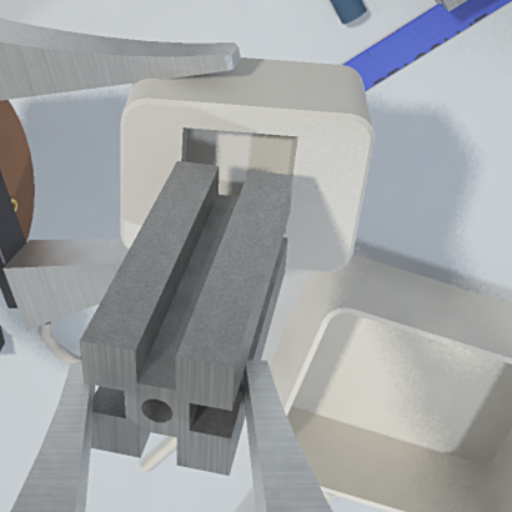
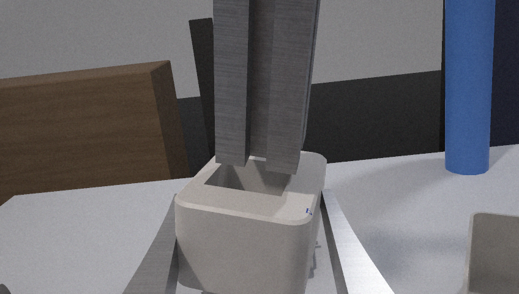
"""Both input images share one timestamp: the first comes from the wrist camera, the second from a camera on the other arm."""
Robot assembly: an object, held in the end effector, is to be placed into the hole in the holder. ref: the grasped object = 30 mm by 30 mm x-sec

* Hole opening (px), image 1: (235, 182)
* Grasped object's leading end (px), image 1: (232, 217)
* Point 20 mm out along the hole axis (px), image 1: (232, 220)
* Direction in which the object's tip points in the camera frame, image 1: [0.25, -0.57, 0.78]
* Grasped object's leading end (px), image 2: (263, 148)
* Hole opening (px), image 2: (252, 174)
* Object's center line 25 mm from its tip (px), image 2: (266, 89)
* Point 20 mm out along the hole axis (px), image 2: (254, 127)
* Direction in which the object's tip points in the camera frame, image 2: [-0.04, 0.86, 0.51]
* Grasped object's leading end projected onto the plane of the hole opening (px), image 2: (261, 175)
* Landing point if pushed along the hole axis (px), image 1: (234, 195)

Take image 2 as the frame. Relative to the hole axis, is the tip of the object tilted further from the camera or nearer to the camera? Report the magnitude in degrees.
10 degrees further

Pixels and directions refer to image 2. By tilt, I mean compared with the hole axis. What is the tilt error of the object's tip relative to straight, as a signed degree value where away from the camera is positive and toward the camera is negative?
+10°

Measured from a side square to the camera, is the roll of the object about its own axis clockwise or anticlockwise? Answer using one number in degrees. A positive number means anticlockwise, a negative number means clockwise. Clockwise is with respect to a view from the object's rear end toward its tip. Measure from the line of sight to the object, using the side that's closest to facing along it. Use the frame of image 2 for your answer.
-10

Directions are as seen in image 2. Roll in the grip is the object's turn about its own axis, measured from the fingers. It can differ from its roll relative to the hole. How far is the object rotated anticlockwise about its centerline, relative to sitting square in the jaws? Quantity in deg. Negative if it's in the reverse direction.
0

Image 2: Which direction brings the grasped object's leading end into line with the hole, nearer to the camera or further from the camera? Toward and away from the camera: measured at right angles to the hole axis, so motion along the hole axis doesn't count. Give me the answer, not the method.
Further

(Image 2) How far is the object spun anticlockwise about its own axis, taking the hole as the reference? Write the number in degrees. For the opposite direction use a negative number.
+2

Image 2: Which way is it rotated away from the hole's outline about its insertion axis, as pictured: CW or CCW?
CCW

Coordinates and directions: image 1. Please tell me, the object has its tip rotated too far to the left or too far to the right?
Too far to the right.

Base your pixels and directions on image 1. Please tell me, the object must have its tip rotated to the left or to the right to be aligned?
To the left.
